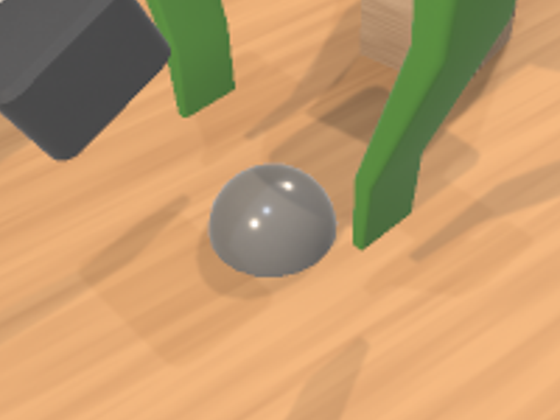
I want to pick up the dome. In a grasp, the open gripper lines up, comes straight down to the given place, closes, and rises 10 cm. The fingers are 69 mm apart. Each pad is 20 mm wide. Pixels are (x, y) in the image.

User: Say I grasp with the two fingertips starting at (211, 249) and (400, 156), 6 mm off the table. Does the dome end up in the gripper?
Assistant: Yes.
